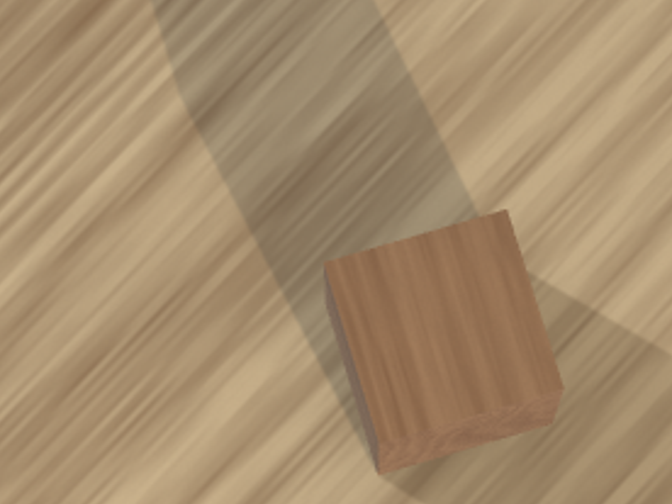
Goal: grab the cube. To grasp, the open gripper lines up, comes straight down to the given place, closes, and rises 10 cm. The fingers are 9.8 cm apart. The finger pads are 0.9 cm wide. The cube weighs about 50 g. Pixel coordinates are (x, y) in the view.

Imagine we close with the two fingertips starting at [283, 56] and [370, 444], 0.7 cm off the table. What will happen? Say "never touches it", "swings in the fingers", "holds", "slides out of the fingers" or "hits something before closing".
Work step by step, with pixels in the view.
Way in: a finger hits the cube at [393, 422].
Answer: hits something before closing
